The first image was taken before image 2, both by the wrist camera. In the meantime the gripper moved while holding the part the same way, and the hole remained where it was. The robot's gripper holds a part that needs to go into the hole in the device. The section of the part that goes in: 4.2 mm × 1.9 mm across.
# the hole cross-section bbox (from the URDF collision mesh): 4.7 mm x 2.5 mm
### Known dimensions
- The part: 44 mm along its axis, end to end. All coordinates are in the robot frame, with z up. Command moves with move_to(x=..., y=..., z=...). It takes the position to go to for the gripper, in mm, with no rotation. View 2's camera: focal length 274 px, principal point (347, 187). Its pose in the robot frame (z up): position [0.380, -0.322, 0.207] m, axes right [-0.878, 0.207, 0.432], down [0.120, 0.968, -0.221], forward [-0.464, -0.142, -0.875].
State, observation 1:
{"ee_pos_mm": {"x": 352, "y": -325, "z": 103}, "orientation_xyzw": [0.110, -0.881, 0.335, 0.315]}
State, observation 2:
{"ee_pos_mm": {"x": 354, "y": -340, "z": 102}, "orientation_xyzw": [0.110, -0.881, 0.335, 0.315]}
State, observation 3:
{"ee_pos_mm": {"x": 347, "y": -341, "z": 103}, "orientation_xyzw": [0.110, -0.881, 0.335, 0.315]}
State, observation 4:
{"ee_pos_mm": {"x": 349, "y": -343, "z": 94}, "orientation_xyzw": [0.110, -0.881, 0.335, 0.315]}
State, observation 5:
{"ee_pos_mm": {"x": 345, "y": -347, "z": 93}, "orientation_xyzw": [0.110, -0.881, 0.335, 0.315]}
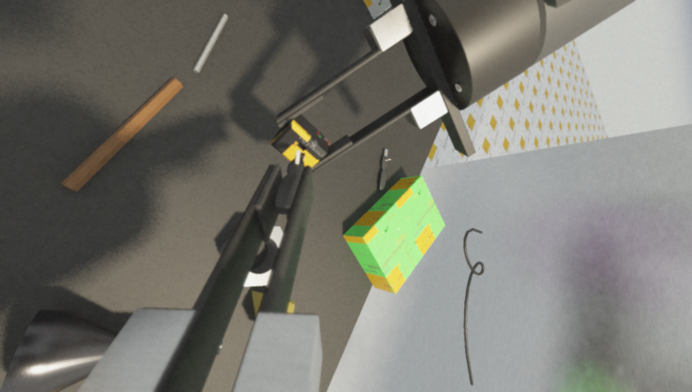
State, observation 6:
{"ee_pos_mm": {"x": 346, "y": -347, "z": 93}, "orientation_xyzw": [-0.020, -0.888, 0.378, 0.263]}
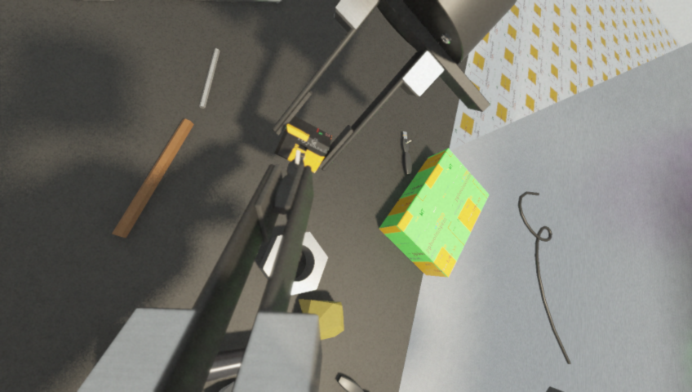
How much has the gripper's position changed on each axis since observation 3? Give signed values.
{"x": -1, "y": -6, "z": -10}
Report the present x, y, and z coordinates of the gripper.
{"x": 346, "y": -347, "z": 93}
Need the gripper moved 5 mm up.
move_to(x=346, y=-347, z=98)
